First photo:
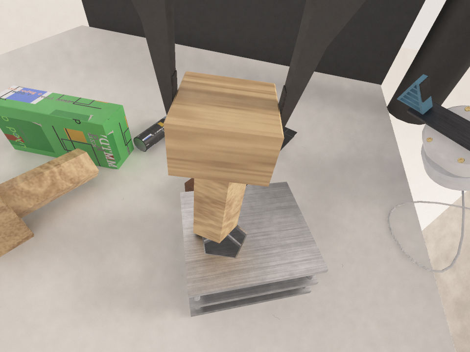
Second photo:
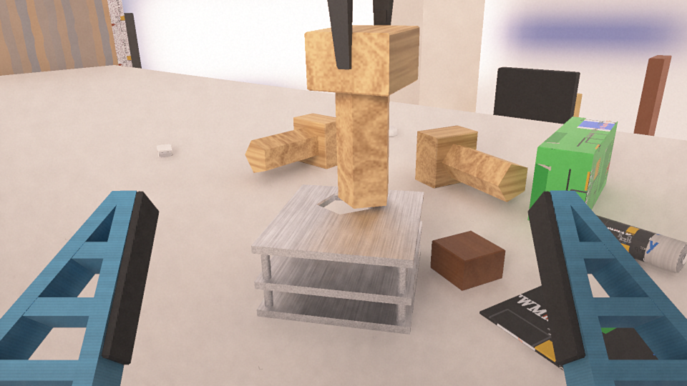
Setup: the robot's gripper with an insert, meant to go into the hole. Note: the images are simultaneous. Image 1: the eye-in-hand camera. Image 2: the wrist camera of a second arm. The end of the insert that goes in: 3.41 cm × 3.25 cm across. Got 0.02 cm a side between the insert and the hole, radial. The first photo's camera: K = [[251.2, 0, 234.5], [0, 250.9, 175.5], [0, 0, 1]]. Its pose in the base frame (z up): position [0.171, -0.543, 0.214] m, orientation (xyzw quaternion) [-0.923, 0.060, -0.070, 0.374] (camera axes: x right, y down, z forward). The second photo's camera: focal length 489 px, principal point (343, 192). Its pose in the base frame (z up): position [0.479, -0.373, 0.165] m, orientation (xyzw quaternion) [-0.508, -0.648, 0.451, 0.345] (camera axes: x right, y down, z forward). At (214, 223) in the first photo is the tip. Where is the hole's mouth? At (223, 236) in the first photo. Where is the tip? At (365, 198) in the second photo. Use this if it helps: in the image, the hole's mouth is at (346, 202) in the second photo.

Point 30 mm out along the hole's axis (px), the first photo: (225, 213)
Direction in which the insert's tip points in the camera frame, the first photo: [-0.12, 0.70, 0.71]
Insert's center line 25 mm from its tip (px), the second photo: (365, 162)
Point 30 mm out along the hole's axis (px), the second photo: (345, 158)
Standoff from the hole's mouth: 0.21 cm
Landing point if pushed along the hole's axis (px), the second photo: (365, 201)
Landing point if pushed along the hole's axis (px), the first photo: (214, 224)
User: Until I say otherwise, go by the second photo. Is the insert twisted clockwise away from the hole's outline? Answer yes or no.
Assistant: Yes
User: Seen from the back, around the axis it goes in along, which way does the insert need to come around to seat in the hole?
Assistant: Counterclockwise
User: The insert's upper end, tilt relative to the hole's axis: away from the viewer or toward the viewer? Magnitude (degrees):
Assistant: Toward, 2.2°
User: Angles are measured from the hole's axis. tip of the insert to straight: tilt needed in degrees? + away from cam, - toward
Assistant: -2.2°
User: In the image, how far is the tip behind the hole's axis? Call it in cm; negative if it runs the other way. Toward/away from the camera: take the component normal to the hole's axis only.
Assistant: 0.30
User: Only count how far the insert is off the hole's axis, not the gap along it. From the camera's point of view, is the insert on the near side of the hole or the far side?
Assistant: The far side.
